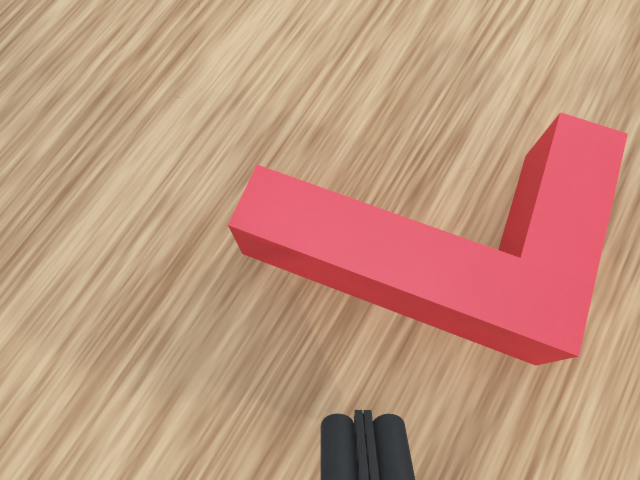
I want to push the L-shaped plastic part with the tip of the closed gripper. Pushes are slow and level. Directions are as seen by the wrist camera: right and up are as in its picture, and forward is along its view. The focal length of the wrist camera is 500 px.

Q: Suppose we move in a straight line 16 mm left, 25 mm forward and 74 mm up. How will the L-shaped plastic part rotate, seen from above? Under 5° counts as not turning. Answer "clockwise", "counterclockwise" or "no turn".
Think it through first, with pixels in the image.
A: The push goes from (361, 442) to (301, 169).
In the image, it goes mostly up.
The center of mass is at (453, 248). Projected to the push's height, it's at (456, 244).
The push's line passes left of the center of mass.
Pushing up, left of the center of mass, turns it clockwise.
Answer: clockwise

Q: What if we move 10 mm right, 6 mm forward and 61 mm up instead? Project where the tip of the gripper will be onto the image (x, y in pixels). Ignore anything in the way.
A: (396, 206)

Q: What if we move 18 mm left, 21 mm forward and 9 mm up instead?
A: (294, 386)
